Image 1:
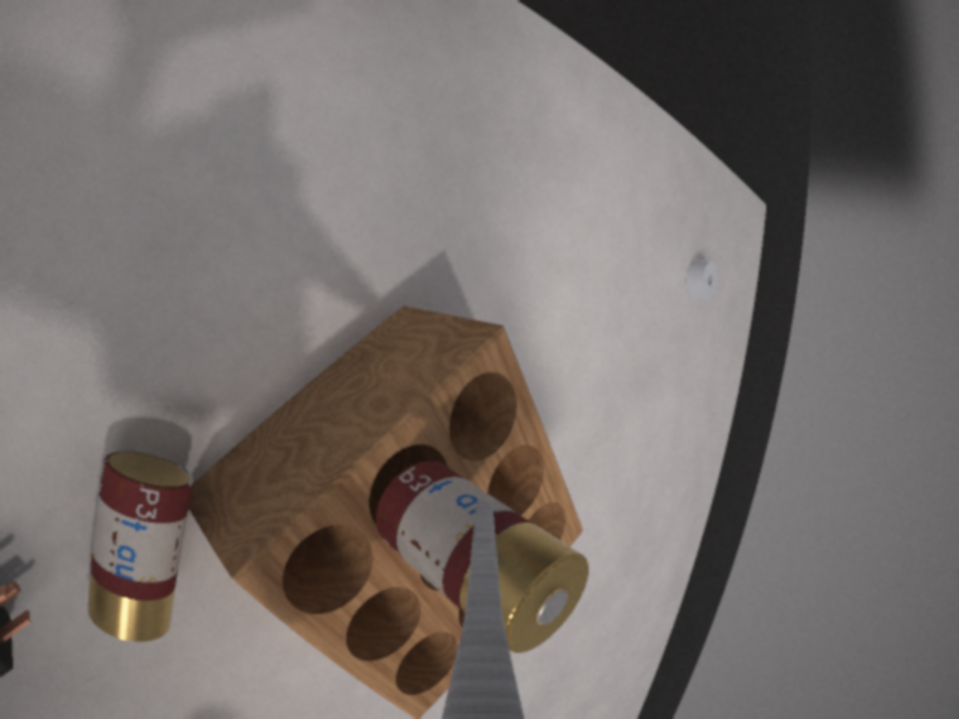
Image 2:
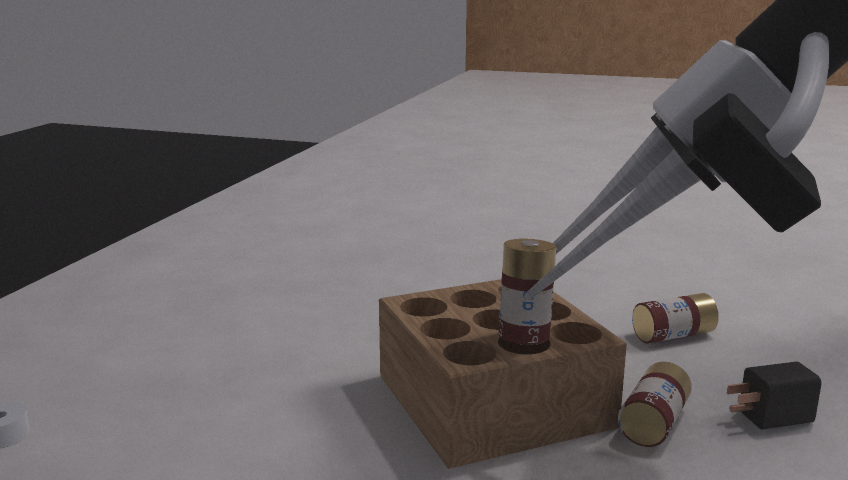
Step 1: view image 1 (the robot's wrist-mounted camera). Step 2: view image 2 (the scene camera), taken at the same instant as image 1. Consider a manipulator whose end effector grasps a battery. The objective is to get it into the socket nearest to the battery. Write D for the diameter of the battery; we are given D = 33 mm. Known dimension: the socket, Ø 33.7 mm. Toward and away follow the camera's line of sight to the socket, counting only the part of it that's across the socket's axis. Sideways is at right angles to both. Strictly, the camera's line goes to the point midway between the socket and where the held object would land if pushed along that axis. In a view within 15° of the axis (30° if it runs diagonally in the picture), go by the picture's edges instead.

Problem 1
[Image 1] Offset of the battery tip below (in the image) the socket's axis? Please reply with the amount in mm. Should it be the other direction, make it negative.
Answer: 2.8
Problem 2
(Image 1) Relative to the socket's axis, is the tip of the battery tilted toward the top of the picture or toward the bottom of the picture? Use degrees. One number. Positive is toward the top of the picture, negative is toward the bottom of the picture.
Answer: 5.0
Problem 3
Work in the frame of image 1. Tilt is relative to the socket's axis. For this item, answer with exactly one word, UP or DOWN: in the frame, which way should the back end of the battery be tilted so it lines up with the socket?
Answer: UP
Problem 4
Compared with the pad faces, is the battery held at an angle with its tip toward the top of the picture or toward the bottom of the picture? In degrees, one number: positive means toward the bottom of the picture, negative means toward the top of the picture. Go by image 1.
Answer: -5.6
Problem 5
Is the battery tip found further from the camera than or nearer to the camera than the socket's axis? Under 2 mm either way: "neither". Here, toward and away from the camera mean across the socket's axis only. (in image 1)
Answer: further
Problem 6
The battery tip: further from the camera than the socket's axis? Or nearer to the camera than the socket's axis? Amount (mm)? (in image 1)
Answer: further, 3.0 mm
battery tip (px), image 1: [416, 504]
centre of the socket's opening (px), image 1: [411, 491]
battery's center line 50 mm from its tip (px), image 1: [521, 585]
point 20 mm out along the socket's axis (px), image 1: [449, 514]
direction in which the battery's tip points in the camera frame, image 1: [-0.66, -0.29, 0.70]
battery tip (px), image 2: [524, 336]
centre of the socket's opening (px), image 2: [524, 342]
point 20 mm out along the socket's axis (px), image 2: [525, 314]
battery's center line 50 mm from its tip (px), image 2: [528, 261]
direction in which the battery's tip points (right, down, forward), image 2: [-0.03, 0.97, 0.24]
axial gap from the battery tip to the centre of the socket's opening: 2.7 mm
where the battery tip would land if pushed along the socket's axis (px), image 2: [523, 339]
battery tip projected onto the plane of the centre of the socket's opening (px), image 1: [412, 501]
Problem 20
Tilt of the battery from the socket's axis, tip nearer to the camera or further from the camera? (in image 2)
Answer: nearer
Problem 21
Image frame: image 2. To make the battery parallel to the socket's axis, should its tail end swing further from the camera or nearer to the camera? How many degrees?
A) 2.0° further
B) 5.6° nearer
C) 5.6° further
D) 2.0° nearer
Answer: B
